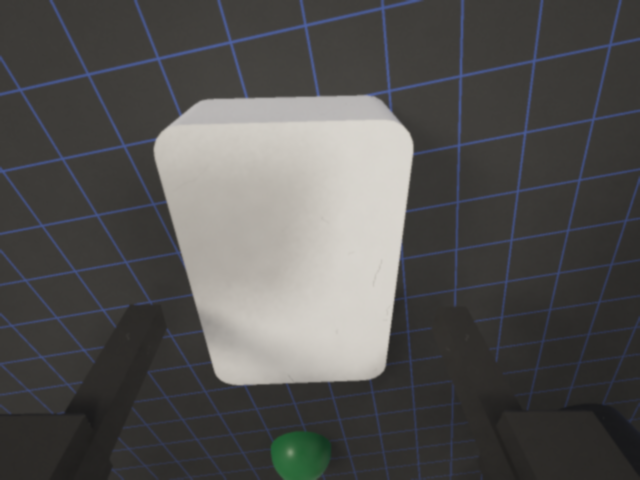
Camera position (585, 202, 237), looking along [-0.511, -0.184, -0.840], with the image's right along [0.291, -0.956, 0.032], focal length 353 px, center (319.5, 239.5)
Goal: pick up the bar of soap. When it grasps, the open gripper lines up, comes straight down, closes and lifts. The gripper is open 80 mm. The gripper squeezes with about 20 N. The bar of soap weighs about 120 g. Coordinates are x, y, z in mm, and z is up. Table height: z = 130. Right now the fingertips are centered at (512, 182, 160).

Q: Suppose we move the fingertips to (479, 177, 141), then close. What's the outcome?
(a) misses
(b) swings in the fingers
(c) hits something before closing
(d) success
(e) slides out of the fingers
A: d

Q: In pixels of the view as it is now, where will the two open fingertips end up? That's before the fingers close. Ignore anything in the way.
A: (192, 338) and (394, 339)

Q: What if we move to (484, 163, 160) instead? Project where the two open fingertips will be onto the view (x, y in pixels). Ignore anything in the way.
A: (219, 380) and (446, 379)

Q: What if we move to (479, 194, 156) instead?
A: (130, 362) and (359, 362)
